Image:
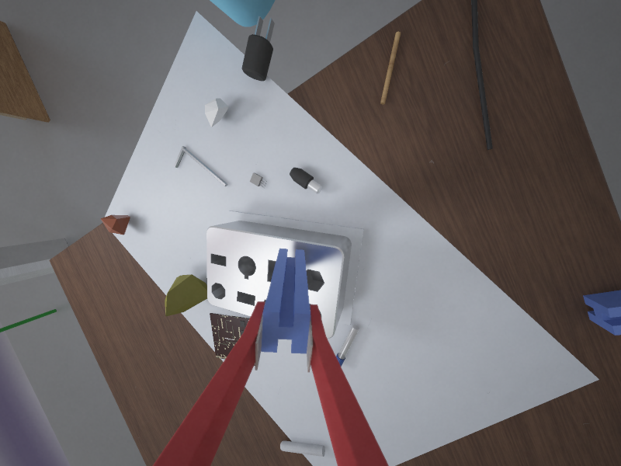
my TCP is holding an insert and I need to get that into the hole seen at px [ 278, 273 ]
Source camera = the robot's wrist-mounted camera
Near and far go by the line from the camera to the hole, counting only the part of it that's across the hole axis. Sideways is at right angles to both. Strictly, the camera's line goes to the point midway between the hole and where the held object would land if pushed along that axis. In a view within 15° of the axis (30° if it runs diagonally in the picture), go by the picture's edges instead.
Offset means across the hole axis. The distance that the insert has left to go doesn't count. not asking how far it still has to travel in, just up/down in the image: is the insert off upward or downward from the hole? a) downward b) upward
b
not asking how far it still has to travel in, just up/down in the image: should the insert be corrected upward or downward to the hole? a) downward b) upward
a
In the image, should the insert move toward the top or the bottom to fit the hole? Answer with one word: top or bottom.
bottom
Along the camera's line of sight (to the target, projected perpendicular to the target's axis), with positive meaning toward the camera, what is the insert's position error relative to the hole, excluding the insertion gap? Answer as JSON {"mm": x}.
{"mm": 23}
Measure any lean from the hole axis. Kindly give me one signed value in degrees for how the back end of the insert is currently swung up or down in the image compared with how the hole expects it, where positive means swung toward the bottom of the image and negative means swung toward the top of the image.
+16°
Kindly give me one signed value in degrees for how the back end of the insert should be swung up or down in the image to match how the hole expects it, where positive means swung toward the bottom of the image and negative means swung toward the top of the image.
-16°
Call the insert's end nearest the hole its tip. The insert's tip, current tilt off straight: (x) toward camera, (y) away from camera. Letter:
y
